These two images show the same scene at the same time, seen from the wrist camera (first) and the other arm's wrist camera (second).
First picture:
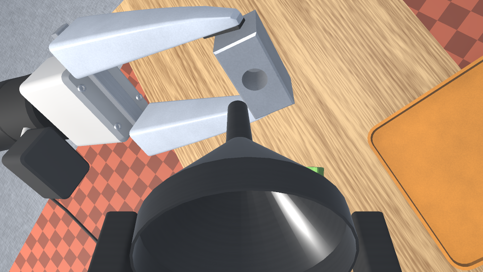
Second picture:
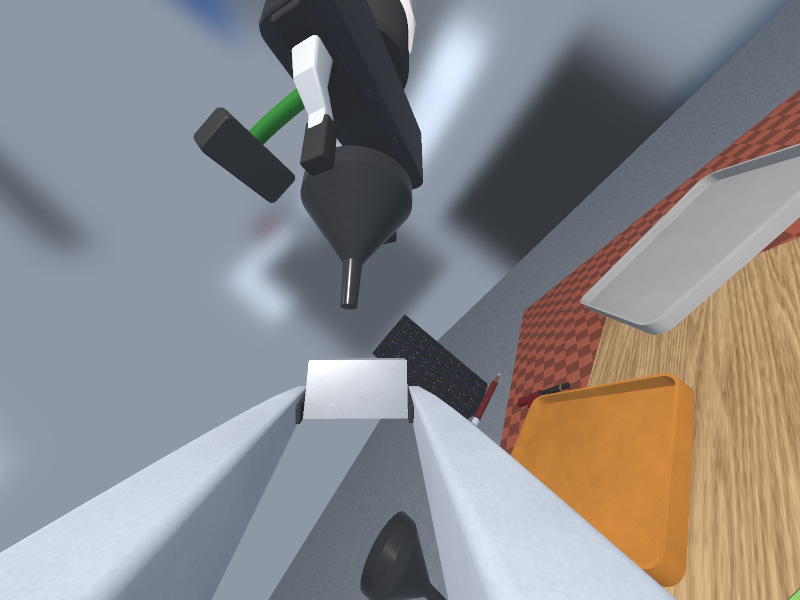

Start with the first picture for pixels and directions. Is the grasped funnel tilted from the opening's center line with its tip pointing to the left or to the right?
Left
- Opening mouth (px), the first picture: (254, 79)
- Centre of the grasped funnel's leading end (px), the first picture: (237, 108)
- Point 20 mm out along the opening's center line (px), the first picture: (255, 105)
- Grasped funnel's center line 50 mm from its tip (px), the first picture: (242, 204)
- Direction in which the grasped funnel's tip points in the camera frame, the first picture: [-0.04, -0.66, 0.75]
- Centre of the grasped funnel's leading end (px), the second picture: (348, 306)
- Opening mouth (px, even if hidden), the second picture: (358, 360)
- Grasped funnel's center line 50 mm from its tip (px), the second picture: (356, 221)
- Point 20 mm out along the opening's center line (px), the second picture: (360, 319)
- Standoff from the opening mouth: 24.8 mm
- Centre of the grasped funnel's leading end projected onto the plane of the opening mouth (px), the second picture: (346, 359)
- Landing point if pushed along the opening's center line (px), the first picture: (238, 76)
